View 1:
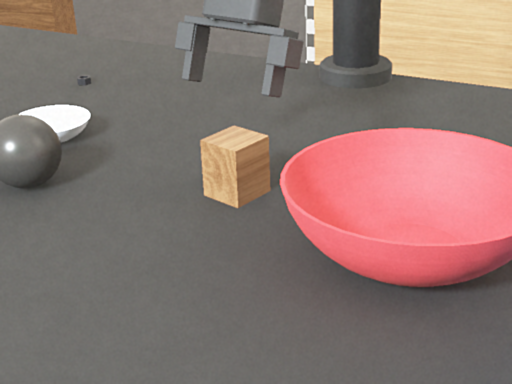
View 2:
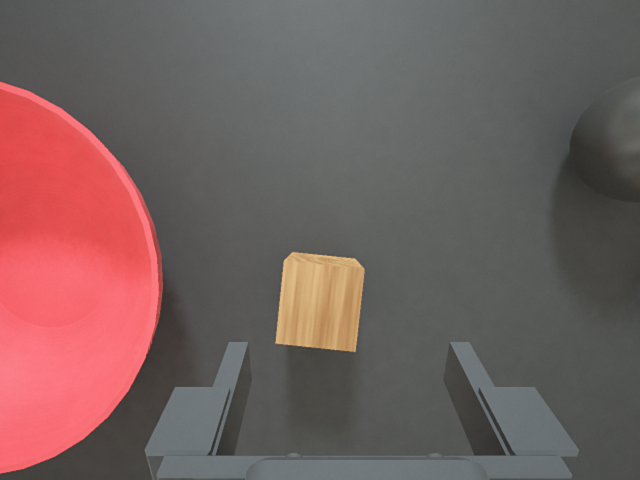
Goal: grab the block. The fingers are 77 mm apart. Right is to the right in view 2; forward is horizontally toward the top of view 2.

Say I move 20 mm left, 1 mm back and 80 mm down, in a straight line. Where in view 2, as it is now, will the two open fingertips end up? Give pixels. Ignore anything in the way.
(243, 311) and (368, 311)

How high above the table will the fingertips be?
11 mm

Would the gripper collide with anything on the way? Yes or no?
No
